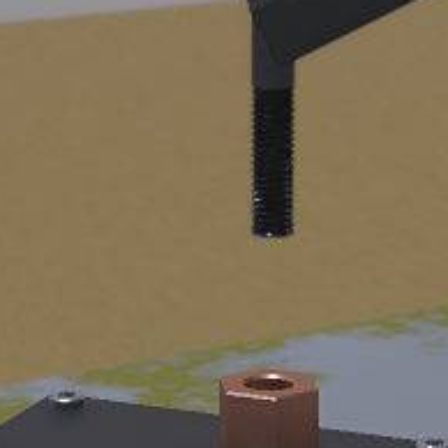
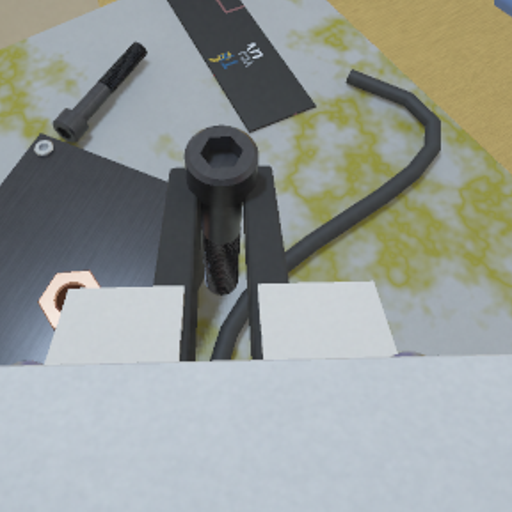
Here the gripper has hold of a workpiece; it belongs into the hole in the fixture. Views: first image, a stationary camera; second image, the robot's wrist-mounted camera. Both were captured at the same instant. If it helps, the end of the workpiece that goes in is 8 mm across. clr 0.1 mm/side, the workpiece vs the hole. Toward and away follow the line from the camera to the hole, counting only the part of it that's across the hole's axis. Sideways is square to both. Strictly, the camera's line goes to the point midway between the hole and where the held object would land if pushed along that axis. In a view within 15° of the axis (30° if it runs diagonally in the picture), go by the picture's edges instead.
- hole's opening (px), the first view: [269, 382]
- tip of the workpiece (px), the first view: [272, 233]
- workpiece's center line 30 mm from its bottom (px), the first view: [273, 67]
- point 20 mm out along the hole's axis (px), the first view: [269, 267]
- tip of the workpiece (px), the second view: [221, 280]
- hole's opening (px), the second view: [71, 298]
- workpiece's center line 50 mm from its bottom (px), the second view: [221, 161]
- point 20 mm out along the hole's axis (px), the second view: [52, 265]
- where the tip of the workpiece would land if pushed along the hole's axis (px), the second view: [223, 304]
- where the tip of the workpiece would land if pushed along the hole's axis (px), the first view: [272, 317]
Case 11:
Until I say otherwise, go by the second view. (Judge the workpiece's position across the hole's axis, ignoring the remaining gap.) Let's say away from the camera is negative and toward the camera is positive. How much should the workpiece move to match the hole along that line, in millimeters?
-16 mm
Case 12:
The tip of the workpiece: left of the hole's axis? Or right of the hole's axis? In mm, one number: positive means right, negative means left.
36
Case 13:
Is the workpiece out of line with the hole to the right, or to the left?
right
